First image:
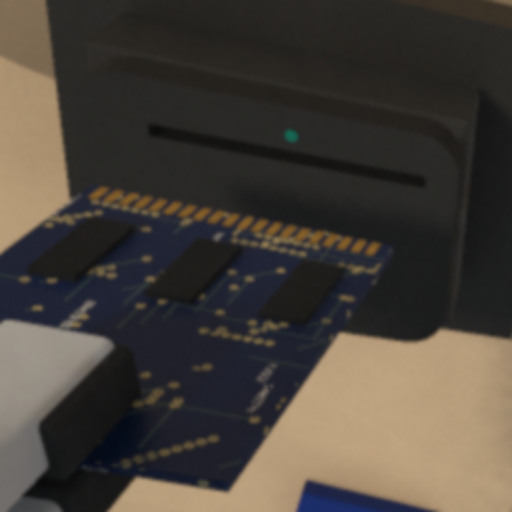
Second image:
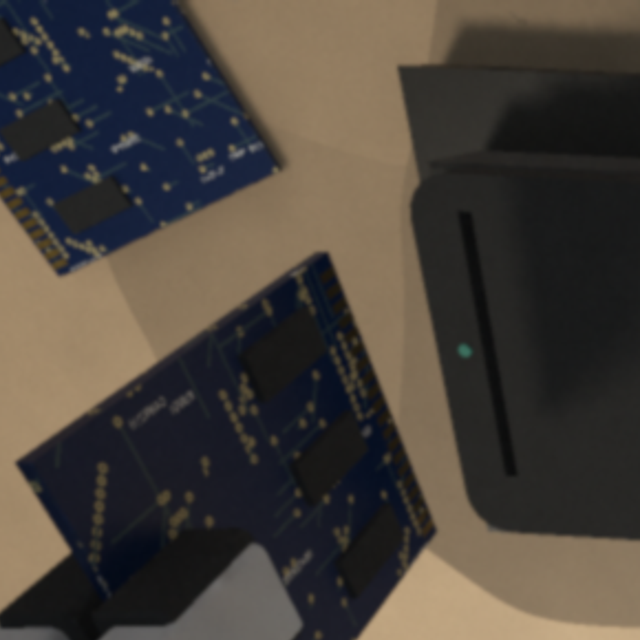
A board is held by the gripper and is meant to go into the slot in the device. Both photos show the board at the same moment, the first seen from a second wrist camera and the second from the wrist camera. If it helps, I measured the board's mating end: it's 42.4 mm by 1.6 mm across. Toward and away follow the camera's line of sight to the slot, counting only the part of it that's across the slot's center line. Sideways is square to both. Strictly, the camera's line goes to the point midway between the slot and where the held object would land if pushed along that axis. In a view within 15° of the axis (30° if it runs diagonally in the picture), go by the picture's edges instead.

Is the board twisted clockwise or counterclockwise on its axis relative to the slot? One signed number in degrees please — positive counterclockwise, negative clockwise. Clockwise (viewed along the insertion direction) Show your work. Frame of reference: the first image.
Across its leading end, its midline runs from [95, 189] to [392, 249]
Matched to the slot, that would run from [93, 182] to [392, 256]
So it's rolled about 3° counterclockwise
Answer: 3

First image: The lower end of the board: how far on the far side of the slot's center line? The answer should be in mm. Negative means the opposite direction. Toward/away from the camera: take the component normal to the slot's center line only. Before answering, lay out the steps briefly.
The first image: leading end at [246, 220], slot at [291, 157]
The second image: leading end at [382, 402], slot at [489, 351]
Let g be the gap along the axis, d the offset away from the first image's camera, and s the offset to the right in the first image
s ≈ -0.7 mm
In the first image it looks 11.4 mm out along the axis: 0.45 g + 0.9 d = 11.4
In the second image it looks 15.9 mm out along the axis: 0.51 g - 0.51 d - 0.69 s = 15.9
Solving: g = 28.6 mm, d = -1.6 mm
Answer: -1.6

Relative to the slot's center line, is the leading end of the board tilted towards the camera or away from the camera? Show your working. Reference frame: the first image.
Leading end at [246, 220]
30 mm back along its center line: [141, 326]
If it were straight, that would be at [183, 322]
The difference has a component of 24.7 px away from the camera
At about 6.56 px/mm, that's 24.7 / 6.56 = 3.8 mm
Its tail end leans asin(3.8 / 30) = 7° that way, so its leading end points towards the camera
Answer: Towards

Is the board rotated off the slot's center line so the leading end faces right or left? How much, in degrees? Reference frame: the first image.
Right, 7°
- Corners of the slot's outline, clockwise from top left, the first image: [147, 123], [425, 176], [425, 188], [148, 136]
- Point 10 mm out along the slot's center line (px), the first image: [277, 180]
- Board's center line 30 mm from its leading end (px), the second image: [271, 515]
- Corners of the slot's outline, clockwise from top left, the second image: [457, 211], [471, 211], [518, 477], [505, 476]
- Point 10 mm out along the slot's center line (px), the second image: [459, 367]
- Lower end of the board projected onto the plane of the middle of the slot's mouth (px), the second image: [479, 351]
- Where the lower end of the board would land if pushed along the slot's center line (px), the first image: [291, 147]
